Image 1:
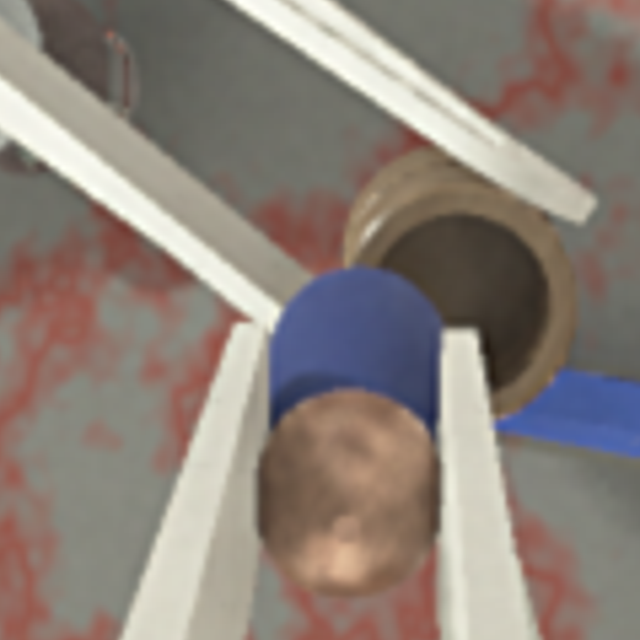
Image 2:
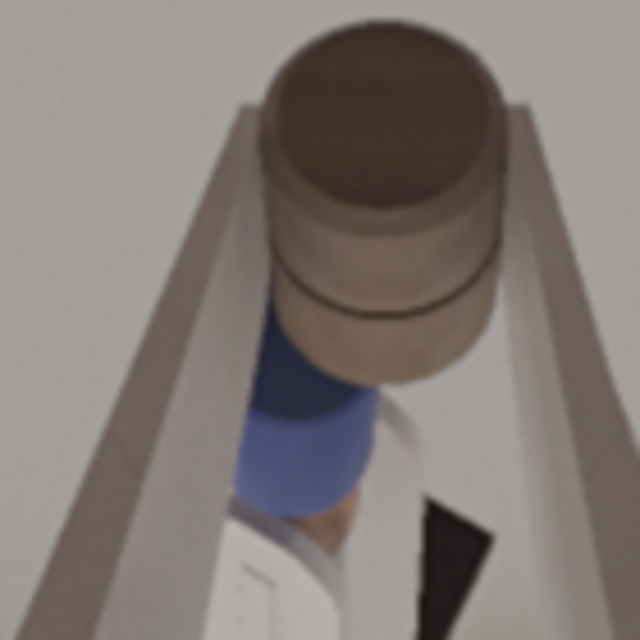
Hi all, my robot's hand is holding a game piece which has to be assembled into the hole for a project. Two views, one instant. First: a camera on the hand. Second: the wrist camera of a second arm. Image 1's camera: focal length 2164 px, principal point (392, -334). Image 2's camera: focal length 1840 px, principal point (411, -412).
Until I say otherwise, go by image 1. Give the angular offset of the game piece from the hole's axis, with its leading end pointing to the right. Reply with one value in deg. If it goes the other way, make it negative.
1.0

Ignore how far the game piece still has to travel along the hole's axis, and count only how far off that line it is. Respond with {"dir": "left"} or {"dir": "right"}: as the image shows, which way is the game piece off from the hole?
{"dir": "left"}

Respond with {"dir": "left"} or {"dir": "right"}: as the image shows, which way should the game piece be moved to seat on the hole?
{"dir": "right"}

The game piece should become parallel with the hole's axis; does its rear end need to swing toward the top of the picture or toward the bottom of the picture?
Up

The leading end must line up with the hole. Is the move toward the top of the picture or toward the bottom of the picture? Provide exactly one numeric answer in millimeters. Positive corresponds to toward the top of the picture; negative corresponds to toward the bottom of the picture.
3.6

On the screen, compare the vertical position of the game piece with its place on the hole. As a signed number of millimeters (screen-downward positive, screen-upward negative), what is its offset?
+3.6 mm
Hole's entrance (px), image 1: (460, 306)
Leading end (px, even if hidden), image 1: (359, 355)
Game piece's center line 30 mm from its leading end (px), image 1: (349, 493)
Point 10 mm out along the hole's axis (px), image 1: (466, 335)
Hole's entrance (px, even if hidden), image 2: (386, 277)
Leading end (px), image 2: (297, 339)
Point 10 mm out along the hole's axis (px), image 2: (387, 336)
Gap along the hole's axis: 0.5 mm
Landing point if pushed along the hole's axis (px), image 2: (297, 336)
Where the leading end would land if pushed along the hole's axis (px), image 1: (359, 354)

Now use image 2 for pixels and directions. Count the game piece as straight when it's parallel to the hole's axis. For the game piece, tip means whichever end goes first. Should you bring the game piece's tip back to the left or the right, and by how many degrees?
The left, 3.2°
